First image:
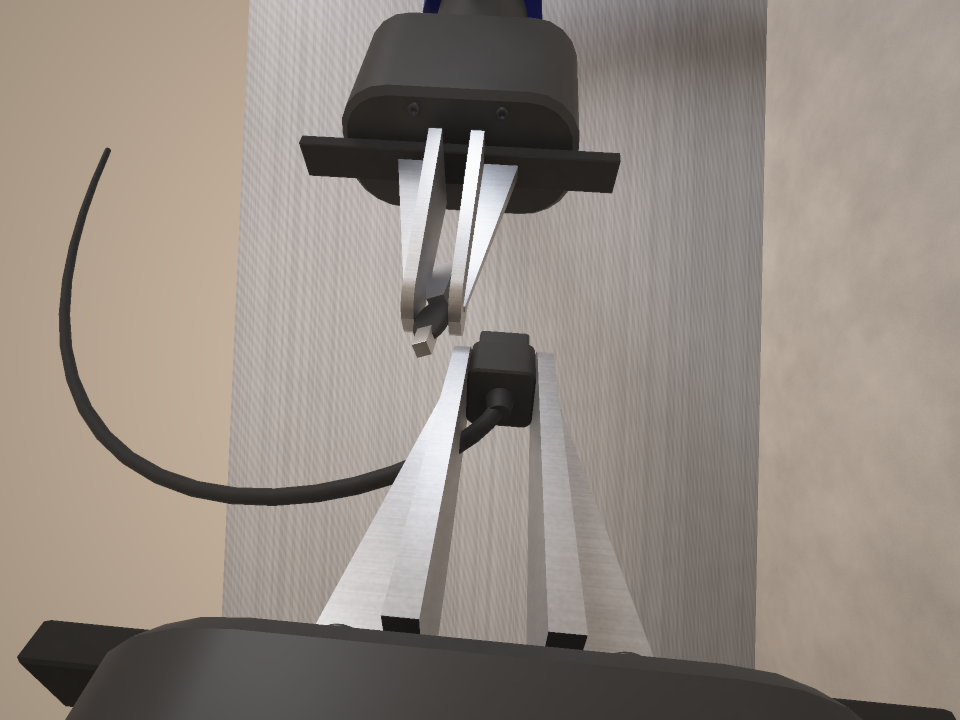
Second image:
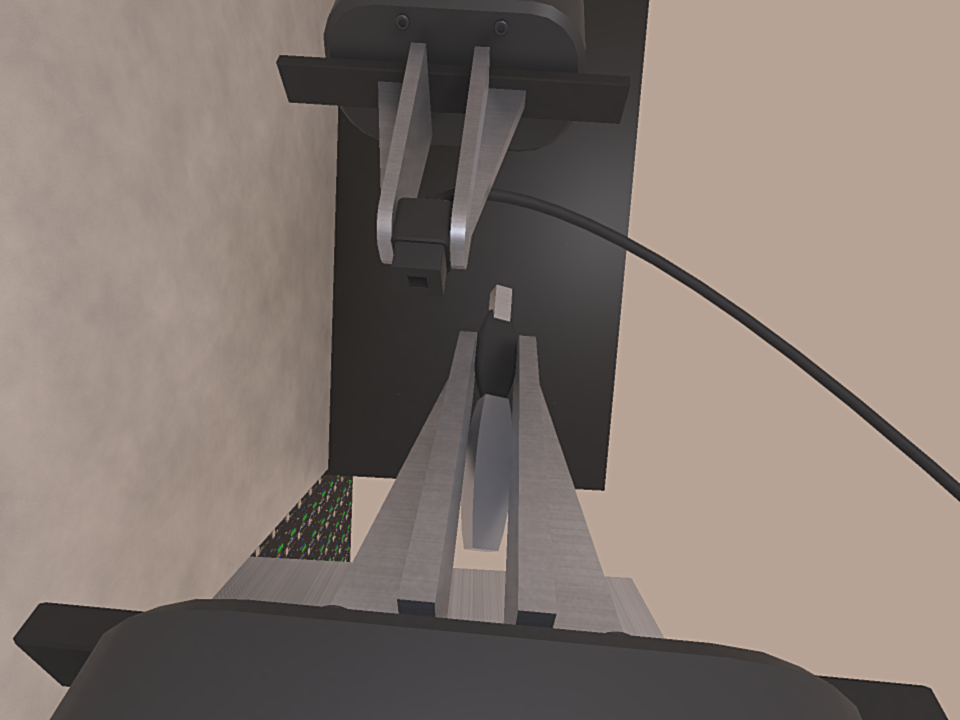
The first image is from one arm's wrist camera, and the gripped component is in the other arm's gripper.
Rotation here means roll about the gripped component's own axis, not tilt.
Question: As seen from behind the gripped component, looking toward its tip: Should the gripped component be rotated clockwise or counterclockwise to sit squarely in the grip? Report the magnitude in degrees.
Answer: Counterclockwise, 20°

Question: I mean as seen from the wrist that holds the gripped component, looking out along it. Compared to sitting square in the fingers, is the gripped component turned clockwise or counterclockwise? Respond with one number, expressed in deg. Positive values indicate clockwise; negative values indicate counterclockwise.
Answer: 20

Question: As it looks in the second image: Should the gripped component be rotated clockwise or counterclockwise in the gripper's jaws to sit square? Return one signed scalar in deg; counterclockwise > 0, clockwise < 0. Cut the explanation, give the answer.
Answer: 20
